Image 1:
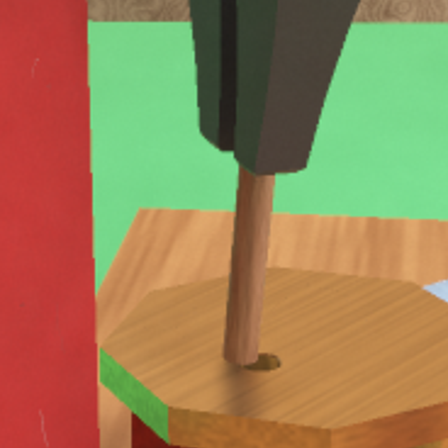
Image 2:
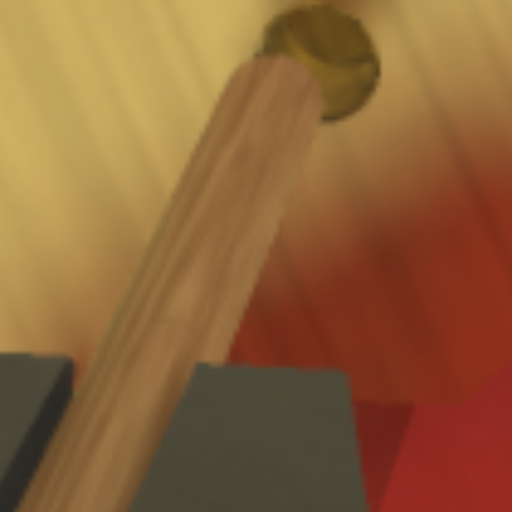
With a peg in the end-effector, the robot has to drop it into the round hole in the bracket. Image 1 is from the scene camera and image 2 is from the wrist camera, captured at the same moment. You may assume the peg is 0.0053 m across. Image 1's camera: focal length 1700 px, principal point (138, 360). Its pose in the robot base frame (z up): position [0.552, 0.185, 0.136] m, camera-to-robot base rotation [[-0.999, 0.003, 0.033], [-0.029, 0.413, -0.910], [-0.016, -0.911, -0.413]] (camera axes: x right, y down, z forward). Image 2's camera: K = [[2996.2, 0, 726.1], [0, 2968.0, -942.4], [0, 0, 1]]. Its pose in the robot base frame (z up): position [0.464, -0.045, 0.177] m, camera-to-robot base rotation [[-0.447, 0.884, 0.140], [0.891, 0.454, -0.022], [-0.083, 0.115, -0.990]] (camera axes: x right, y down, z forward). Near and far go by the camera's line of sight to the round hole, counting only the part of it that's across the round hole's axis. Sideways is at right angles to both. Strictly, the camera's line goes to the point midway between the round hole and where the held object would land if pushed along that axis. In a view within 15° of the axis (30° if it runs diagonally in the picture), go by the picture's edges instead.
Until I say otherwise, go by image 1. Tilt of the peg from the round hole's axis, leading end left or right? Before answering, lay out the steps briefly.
Leading end at (240, 356)
20 mm back along its center line: (251, 230)
If it were straight, that would be at (241, 229)
The difference has a component of 10.4 px right
At about 7.01 px/mm, that's 10.4 / 7.01 = 1.5 mm
Its back end leans asin(1.5 / 20) = 4° that way, so its leading end points left
Answer: Left
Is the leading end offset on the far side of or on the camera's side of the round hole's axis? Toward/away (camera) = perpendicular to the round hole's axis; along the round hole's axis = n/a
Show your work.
Image 1: leading end at (240, 356), round hole at (260, 362)
Image 2: leading end at (272, 103), round hole at (317, 63)
Let g be the gap along the axis, d the offset away from image 1's camera, and s the offset to the right in image 1
s ≈ -3.0 mm
In image 1 it looks 0.7 mm out along the axis: 0.91 g + 0.41 d = 0.7
In image 2 it looks -1.1 mm across the axis (right is positive): -1.0 d + 0.06 s = -1.1
Solving: g = 0.4 mm, d = 0.9 mm
Answer: Far side
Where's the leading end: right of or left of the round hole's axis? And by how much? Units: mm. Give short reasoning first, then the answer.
Leading end at (240, 356), round hole at (260, 362)
Gap along the axis ≈ 0.4 mm
Pushed straight in, it lands at (240, 359)
Its miss has a component of 20.1 px left
Scale that way ≈ 6.79 px/mm
Offset = 20.1 / 6.79 = 3.0 mm
Answer: Left, 3.0 mm
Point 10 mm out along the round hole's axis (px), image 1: (261, 299)
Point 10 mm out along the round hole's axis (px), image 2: (272, 155)
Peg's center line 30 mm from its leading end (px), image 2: (142, 396)
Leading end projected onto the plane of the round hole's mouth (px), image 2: (274, 100)
